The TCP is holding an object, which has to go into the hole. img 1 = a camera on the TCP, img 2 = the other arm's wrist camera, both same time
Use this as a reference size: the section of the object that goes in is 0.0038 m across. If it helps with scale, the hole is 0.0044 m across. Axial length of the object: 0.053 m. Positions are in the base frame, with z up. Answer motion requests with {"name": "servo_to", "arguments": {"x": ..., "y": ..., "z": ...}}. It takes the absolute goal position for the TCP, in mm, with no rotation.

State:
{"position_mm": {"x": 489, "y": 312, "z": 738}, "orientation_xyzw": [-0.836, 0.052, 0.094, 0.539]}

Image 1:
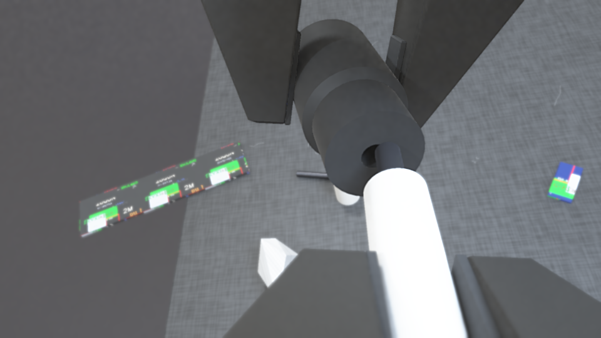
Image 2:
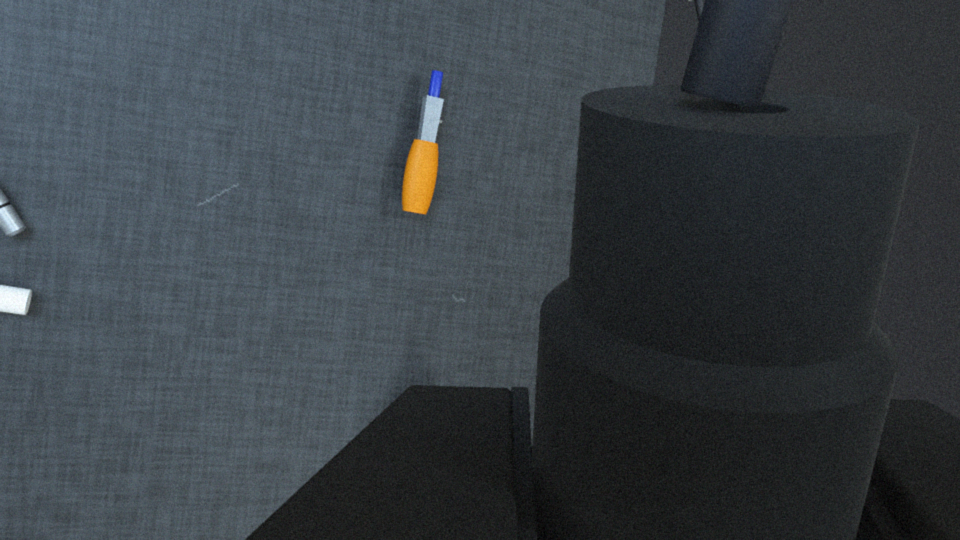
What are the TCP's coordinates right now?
{"x": 489, "y": 312, "z": 738}

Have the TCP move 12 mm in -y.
{"name": "servo_to", "arguments": {"x": 489, "y": 300, "z": 738}}
